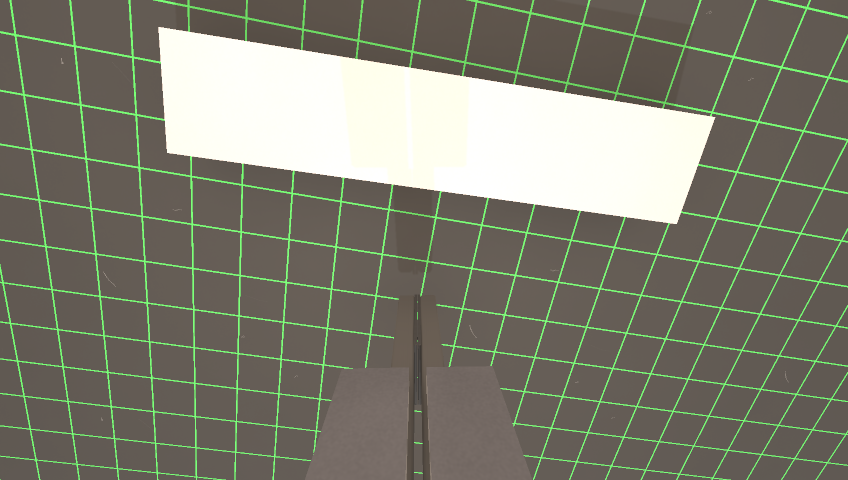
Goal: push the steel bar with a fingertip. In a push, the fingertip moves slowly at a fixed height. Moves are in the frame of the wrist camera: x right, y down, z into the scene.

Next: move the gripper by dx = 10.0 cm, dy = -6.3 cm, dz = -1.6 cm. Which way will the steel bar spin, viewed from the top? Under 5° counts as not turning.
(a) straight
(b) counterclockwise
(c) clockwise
b
